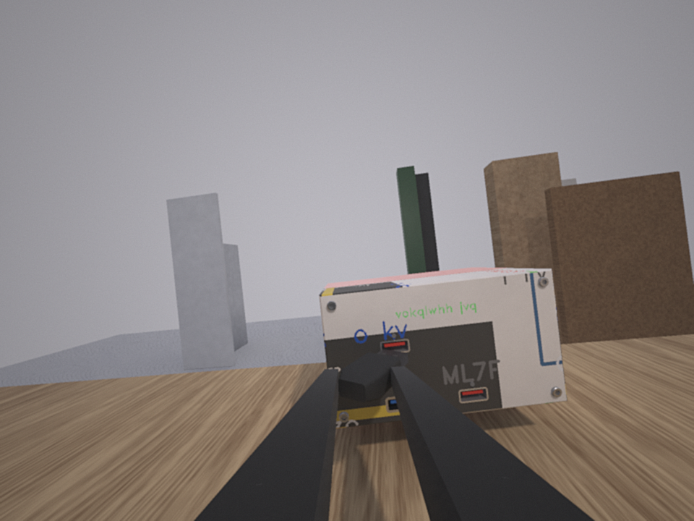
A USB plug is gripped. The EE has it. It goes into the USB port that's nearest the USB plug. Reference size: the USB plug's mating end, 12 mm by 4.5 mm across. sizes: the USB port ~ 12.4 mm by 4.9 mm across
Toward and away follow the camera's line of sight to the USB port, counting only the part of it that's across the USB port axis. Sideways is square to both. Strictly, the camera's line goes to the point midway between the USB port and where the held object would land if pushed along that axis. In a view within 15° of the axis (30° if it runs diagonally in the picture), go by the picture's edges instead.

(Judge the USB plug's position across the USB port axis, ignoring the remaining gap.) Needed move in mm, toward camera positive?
1.7 mm
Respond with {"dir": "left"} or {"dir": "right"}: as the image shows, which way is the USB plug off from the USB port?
{"dir": "left"}
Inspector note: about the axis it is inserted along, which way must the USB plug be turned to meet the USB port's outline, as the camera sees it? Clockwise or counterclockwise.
counterclockwise
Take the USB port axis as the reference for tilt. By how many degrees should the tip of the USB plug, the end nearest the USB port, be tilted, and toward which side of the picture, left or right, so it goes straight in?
30° to the left
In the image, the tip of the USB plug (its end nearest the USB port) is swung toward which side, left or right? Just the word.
right
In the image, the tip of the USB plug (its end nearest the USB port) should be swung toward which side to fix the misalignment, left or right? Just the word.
left
